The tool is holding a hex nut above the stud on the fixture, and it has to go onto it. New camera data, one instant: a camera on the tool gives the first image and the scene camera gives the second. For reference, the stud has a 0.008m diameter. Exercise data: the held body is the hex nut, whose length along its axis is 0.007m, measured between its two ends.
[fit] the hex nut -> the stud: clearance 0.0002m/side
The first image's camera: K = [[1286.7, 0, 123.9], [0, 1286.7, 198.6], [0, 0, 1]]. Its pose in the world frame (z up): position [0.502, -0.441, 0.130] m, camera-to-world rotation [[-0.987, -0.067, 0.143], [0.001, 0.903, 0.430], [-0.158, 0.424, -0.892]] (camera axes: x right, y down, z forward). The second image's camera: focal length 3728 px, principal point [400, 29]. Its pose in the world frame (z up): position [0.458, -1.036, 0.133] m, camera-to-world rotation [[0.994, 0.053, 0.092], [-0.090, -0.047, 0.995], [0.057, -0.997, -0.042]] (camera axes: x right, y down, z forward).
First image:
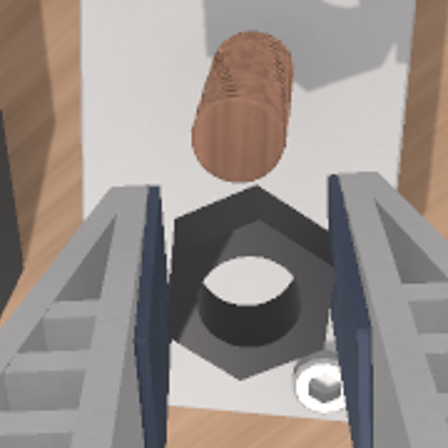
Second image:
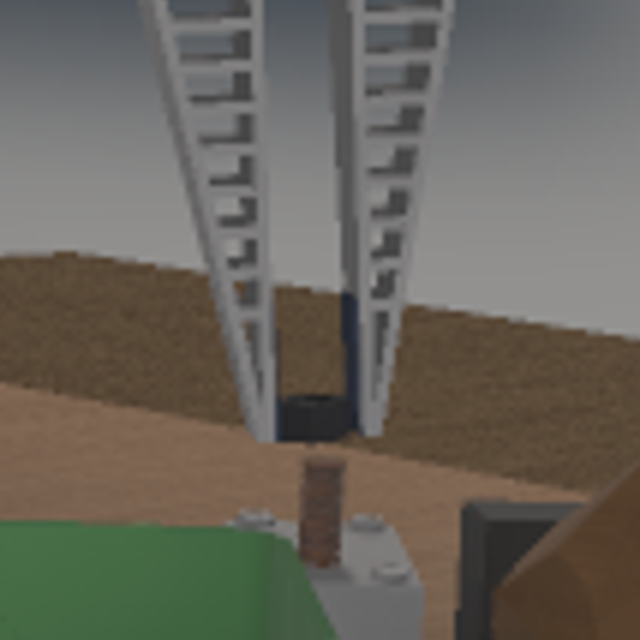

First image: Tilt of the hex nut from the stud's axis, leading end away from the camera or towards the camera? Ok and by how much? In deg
away, 0.7°

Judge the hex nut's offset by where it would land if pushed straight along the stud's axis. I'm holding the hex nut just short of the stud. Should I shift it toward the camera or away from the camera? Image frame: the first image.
I should shift it toward the camera.

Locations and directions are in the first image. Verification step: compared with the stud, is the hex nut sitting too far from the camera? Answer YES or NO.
YES

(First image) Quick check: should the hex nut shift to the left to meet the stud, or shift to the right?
It should shift to the left.

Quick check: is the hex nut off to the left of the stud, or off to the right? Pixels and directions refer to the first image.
It's off to the right.
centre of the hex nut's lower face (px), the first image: [247, 262]
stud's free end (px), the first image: [237, 141]
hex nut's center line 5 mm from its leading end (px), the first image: [248, 291]
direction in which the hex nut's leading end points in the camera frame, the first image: [0.06, -0.43, 0.90]
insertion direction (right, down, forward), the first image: [0.16, -0.42, 0.89]
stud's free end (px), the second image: [324, 459]
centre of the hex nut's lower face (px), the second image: [313, 438]
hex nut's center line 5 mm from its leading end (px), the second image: [311, 409]
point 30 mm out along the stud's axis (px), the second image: [333, 286]
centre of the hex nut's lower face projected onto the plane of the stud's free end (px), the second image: [312, 450]
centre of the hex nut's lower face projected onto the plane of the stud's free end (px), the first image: [249, 250]
